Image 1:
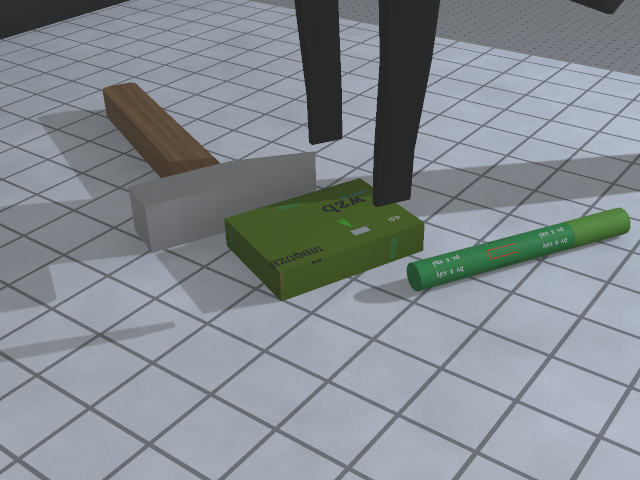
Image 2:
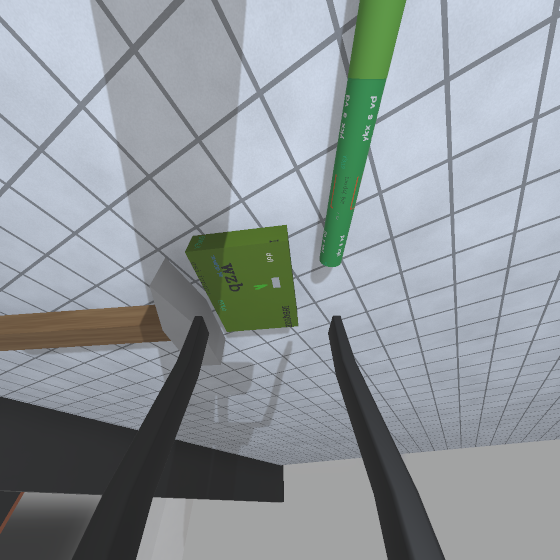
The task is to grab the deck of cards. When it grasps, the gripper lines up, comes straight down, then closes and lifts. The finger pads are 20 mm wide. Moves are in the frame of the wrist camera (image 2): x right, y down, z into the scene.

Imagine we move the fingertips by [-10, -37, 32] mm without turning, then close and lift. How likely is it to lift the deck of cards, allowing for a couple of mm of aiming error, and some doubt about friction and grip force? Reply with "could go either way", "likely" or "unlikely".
unlikely

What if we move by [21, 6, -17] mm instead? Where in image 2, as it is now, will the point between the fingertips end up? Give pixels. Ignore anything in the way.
[305, 342]
